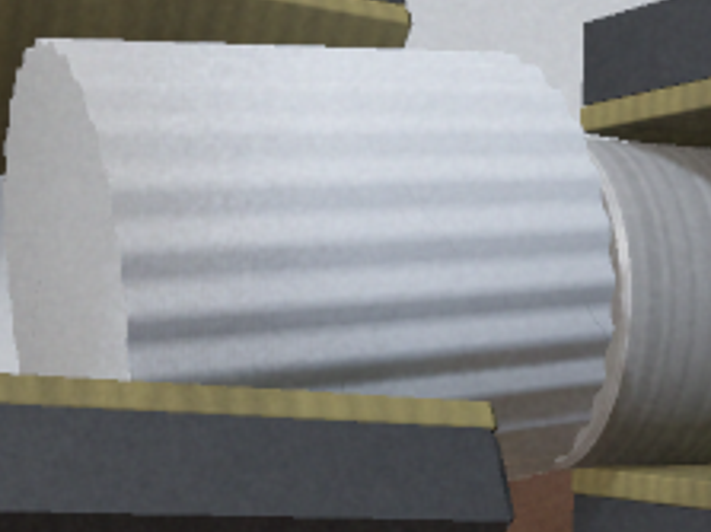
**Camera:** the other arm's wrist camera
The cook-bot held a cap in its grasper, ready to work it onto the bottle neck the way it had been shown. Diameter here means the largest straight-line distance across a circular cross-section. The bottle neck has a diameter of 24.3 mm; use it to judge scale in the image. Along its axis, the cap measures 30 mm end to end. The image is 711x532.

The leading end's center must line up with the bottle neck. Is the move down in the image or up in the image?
down

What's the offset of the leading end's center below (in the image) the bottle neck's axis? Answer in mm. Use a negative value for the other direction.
-2.4

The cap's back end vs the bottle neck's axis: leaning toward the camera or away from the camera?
toward

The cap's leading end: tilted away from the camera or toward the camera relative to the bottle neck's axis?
away

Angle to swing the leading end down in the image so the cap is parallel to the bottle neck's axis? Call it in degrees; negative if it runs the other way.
5

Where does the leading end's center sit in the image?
(496, 269)

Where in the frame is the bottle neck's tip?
(542, 303)

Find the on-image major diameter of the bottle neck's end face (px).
320

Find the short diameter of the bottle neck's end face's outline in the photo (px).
142

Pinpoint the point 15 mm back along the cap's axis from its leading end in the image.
(296, 282)

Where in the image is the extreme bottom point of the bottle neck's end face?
(538, 462)

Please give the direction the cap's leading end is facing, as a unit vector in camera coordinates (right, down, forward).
[0.83, -0.10, 0.54]

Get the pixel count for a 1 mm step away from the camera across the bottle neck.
6.1

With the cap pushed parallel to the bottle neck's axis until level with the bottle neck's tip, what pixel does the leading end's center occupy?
(542, 271)
